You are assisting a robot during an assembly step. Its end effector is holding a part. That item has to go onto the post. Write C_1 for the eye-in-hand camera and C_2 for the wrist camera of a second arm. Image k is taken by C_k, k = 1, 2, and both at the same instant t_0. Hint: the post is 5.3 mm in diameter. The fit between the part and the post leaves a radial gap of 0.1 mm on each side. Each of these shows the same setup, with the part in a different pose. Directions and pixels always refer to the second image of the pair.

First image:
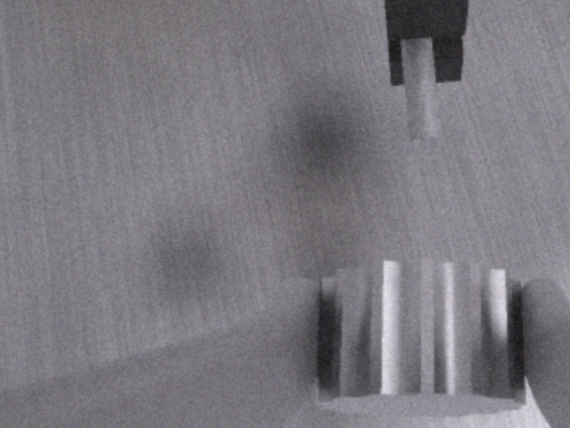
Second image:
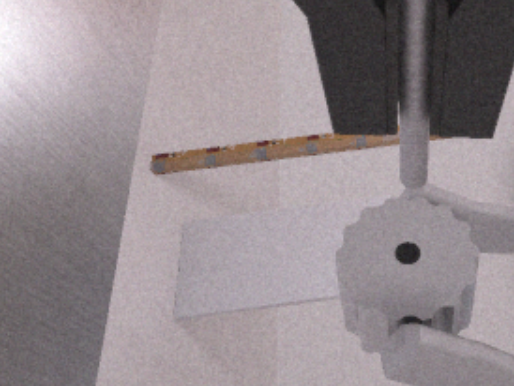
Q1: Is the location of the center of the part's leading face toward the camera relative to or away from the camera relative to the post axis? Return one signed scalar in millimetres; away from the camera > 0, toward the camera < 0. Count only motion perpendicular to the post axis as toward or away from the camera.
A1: -2.7
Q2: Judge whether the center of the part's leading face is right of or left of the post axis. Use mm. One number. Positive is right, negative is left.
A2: -1.1

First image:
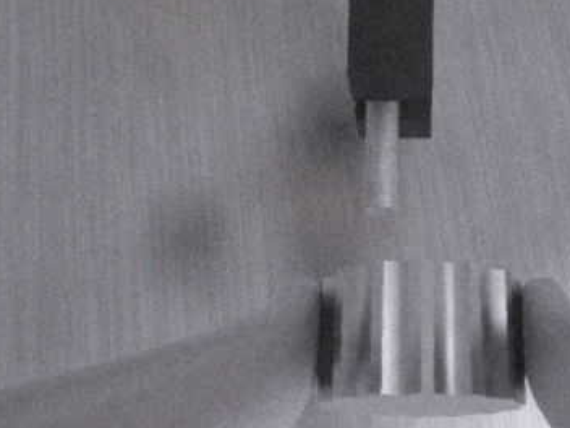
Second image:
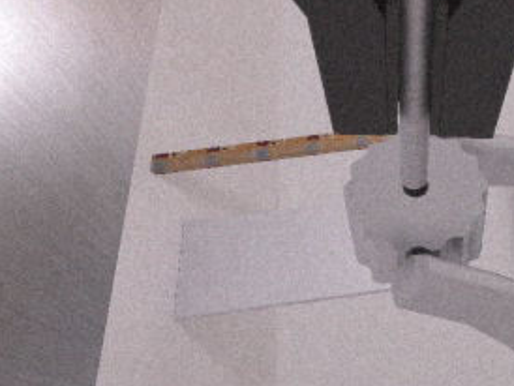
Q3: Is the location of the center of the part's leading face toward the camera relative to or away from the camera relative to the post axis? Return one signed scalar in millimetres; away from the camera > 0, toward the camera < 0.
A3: 6.7
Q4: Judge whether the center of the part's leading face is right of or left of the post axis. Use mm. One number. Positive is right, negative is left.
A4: 0.4

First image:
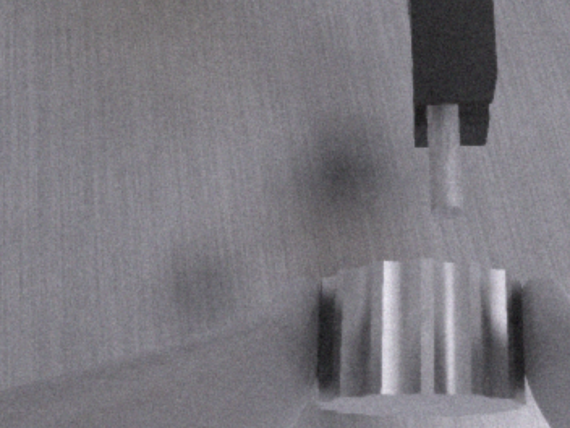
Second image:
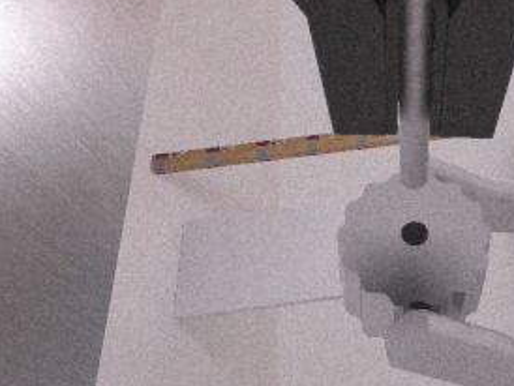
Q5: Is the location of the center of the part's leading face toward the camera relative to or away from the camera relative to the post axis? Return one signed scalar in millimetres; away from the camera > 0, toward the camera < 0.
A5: -4.6
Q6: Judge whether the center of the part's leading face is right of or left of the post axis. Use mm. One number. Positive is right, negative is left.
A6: 0.4
